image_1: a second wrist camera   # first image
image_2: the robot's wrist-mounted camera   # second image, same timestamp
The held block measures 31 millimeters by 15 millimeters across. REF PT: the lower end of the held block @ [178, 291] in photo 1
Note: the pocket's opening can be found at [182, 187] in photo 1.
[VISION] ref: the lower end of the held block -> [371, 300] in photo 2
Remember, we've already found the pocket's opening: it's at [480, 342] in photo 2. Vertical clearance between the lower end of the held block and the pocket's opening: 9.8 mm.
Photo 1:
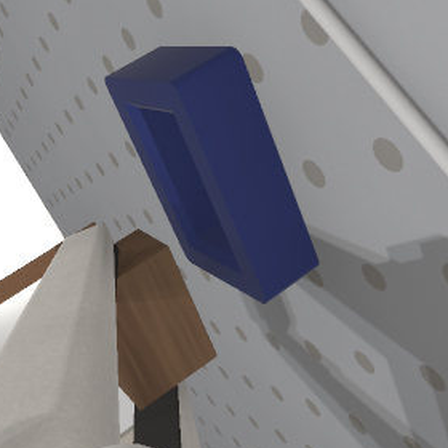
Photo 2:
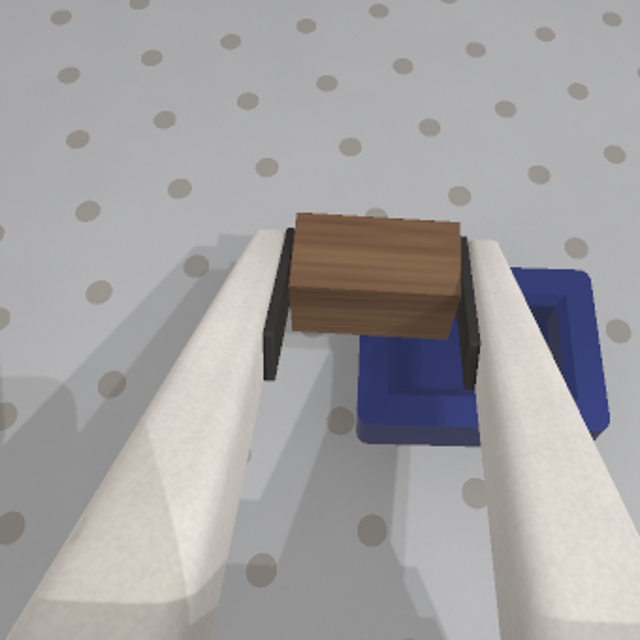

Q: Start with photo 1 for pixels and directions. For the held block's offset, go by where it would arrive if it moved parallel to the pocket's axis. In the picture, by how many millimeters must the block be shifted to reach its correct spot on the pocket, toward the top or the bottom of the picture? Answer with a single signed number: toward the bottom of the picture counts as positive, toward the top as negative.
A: -19 mm
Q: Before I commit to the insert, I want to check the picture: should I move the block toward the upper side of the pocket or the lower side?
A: Move it toward the upper side in the picture.
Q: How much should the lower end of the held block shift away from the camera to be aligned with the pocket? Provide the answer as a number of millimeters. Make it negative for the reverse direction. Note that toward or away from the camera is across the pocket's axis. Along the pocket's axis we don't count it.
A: -15
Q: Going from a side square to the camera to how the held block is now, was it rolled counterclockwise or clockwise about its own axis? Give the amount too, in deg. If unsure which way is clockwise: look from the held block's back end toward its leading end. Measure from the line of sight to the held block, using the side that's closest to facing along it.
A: Clockwise, 32°
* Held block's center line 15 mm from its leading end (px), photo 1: [124, 327]
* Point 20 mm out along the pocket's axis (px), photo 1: [105, 236]
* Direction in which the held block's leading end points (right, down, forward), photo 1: [0.82, -0.50, 0.28]
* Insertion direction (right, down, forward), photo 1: [0.81, -0.51, 0.27]
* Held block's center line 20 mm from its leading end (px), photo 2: [376, 256]
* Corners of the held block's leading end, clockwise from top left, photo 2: [299, 262], [446, 271], [447, 340], [292, 331]
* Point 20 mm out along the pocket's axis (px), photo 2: [495, 304]
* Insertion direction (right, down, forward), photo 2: [-0.05, 0.58, 0.81]
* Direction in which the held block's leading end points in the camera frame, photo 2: [-0.07, 0.58, 0.81]
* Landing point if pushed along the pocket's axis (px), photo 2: [370, 319]
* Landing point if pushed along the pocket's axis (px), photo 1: [211, 269]
